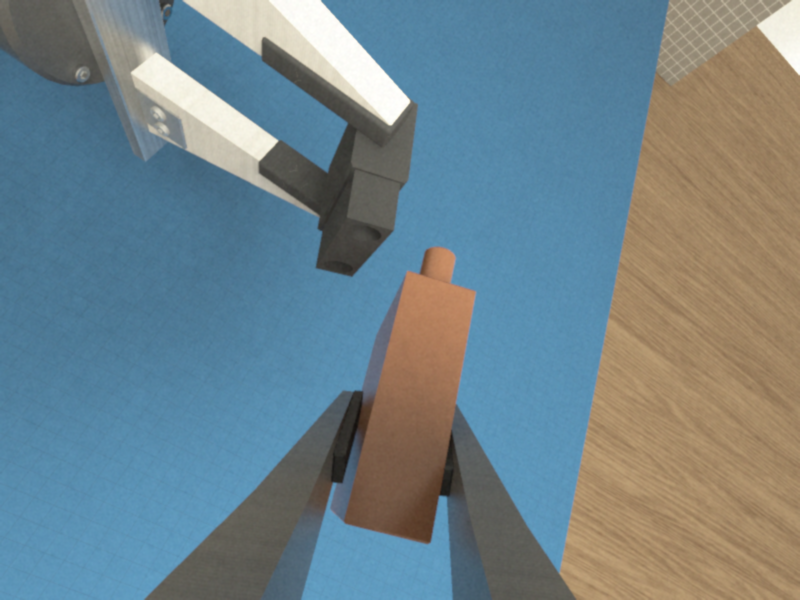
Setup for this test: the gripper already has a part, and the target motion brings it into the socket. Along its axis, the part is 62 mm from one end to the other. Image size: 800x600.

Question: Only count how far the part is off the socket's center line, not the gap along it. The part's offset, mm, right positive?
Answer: 22 mm
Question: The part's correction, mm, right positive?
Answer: -22 mm
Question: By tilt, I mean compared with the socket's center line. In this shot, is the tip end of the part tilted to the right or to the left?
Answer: It's tilted to the right.
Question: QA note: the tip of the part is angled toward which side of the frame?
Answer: Right
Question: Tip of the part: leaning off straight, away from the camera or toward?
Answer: Away
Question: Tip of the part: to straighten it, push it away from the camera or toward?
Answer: Toward
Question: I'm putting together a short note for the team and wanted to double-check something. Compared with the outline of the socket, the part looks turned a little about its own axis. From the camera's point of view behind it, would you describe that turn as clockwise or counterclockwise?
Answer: Counterclockwise
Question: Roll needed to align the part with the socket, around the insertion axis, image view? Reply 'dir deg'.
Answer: cw 11
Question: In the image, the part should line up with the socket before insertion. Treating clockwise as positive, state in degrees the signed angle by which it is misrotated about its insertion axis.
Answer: -11°
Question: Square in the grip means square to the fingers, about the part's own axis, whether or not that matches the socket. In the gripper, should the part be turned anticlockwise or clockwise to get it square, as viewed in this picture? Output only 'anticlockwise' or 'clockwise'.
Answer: anticlockwise
